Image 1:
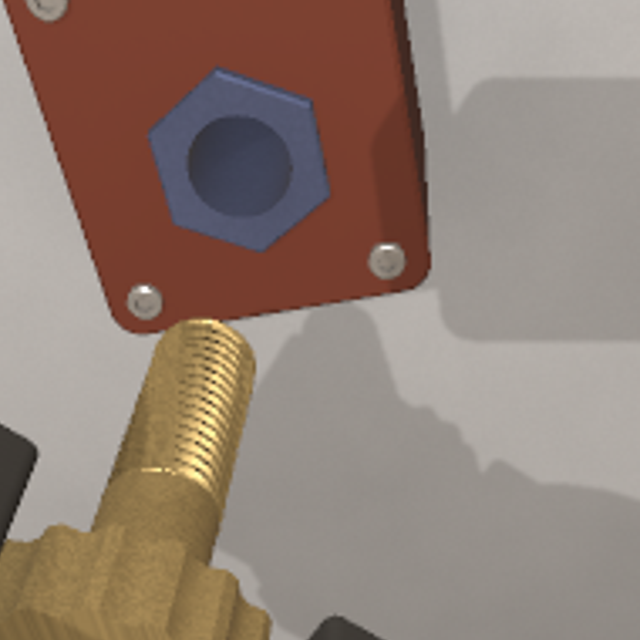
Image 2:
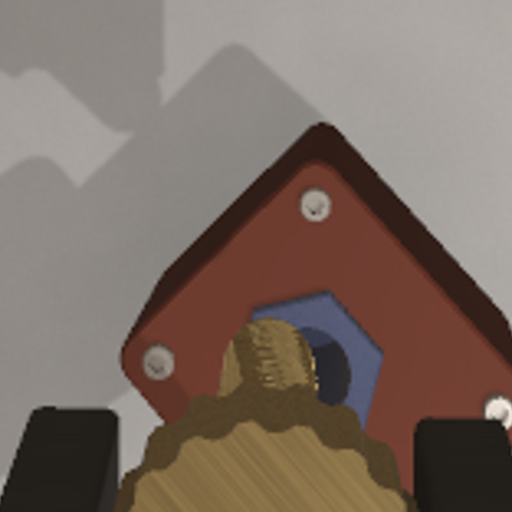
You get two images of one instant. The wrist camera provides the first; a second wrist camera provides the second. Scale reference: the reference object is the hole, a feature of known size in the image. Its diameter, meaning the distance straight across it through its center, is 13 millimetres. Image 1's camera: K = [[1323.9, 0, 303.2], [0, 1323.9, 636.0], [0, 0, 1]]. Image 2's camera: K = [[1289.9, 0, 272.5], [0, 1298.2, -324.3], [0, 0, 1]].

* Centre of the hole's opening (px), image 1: (239, 168)
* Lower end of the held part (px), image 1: (205, 363)
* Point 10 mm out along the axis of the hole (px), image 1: (232, 204)
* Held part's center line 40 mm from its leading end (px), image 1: (138, 586)
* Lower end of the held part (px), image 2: (268, 365)
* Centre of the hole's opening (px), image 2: (307, 374)
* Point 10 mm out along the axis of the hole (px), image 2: (304, 399)
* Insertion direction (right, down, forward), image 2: [0.06, 0.19, 0.98]
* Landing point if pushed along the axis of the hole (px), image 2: (281, 302)
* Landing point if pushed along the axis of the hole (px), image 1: (227, 246)

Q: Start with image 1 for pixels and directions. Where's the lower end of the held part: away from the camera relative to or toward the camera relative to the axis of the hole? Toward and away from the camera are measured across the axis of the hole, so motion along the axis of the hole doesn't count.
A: Away

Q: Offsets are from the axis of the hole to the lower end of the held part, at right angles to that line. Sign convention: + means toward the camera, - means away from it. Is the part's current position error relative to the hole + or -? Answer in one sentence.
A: The error is -.

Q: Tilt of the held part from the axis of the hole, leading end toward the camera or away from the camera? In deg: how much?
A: Away, 1.3°
